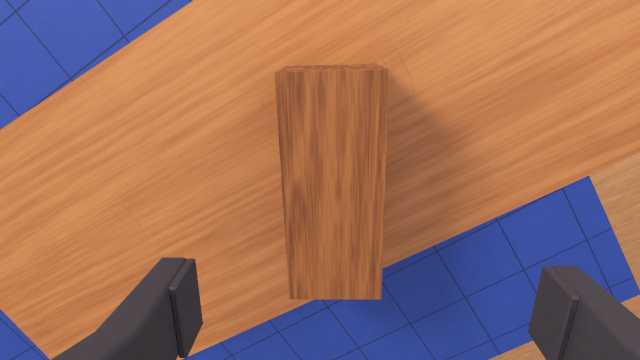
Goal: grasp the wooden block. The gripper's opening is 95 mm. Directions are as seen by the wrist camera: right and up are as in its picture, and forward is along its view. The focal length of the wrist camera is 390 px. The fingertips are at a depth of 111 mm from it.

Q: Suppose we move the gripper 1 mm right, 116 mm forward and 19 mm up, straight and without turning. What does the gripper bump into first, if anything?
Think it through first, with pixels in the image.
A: Path of the gripper's tip: (364, 295) to (343, 204)
Height above the table: 190 mm to 75 mm
Nothing is in the way.
Answer: Nothing

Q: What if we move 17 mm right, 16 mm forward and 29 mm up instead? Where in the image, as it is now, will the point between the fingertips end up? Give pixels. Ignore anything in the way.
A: (410, 191)

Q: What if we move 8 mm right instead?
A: (393, 295)

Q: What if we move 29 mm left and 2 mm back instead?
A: (261, 298)

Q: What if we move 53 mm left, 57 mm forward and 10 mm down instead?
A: (226, 280)
